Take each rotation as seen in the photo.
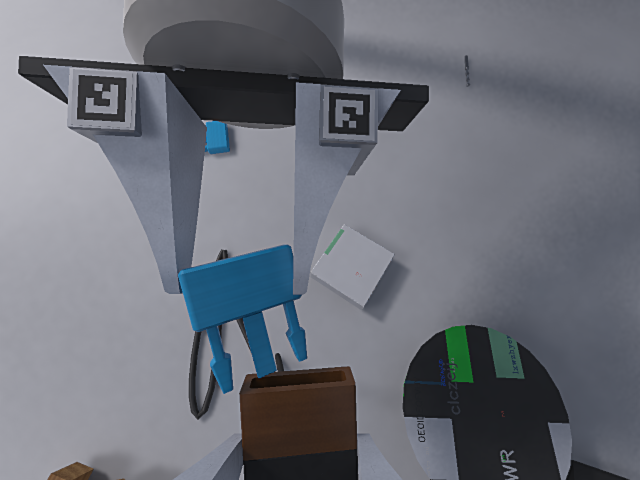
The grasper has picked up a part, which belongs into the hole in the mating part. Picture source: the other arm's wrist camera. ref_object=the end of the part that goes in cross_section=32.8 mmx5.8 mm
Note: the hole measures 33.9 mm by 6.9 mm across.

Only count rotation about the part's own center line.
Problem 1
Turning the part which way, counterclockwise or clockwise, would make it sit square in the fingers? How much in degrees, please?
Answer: Clockwise, 18 deg
